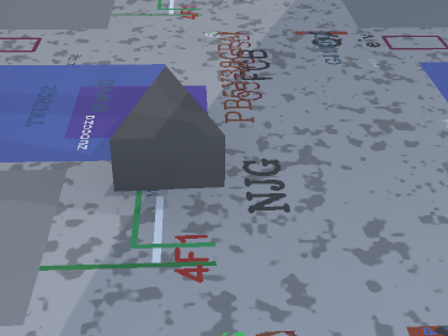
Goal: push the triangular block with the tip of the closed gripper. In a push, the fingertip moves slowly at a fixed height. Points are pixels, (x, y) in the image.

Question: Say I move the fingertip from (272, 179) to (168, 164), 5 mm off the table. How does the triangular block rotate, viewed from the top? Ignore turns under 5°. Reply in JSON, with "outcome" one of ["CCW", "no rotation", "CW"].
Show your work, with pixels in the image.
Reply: In the image, it goes mostly left.
The center of mass is at (168, 135). Projected to the push's height, it's at (168, 149).
The push's line passes below the center of mass.
Pushing left, below the center of mass, turns it clockwise.
Answer: {"outcome": "CW"}
